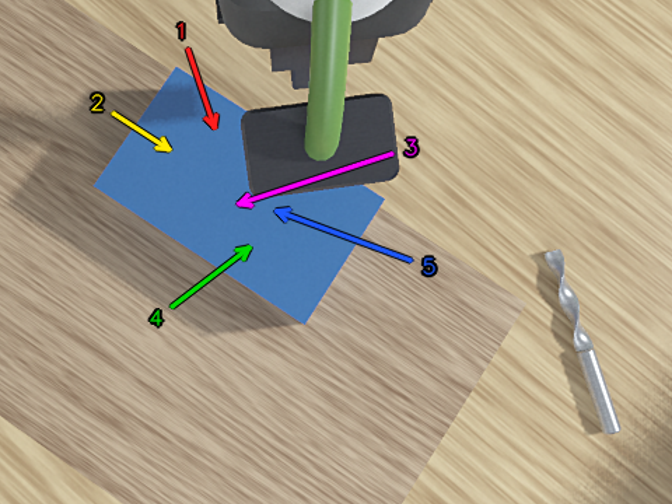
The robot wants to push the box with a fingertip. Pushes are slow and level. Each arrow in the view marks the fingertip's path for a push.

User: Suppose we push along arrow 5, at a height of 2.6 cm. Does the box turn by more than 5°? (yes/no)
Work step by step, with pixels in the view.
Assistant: The push goes from (410, 260) to (277, 211).
In the view, it goes mostly left.
The center of mass is at (241, 198).
The push's line passes through the center of mass.
Pushing left, through the center of mass, slides it with almost no turn.
Answer: no
